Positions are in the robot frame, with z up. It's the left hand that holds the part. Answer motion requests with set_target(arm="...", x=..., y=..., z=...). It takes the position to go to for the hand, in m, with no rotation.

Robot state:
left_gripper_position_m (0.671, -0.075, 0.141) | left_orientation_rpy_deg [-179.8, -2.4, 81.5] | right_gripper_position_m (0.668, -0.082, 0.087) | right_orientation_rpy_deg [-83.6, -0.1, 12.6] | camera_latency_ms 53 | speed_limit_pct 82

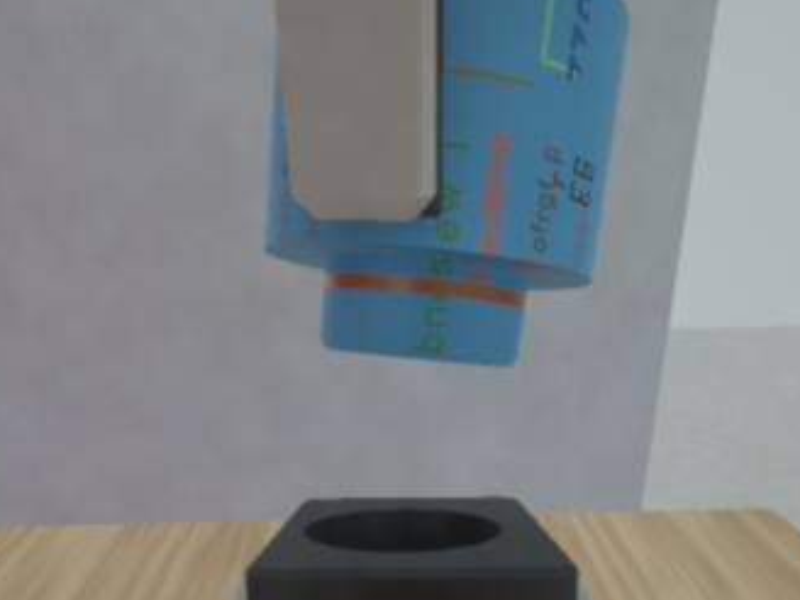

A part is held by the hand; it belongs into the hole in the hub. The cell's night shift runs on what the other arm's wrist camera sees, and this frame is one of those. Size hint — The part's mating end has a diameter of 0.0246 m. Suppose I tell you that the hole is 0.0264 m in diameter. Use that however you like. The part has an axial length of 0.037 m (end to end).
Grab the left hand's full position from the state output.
(0.671, -0.075, 0.141)

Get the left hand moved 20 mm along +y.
set_target(arm="left", x=0.671, y=-0.055, z=0.141)
